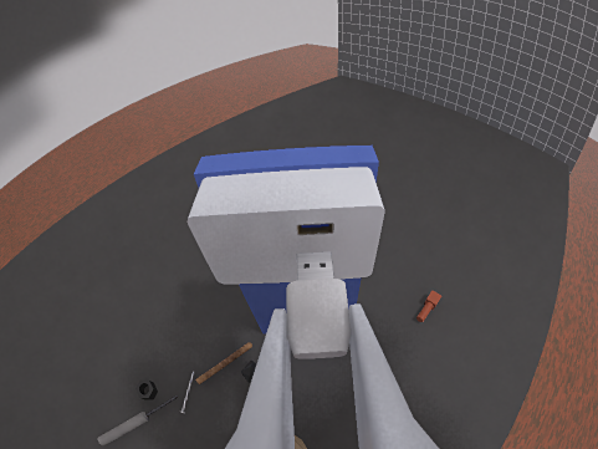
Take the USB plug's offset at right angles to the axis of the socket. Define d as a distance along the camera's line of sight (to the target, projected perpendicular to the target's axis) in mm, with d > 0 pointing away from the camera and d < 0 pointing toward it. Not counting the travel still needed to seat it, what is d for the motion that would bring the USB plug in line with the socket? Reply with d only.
-5.2

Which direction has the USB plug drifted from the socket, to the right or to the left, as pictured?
It has drifted to the left.
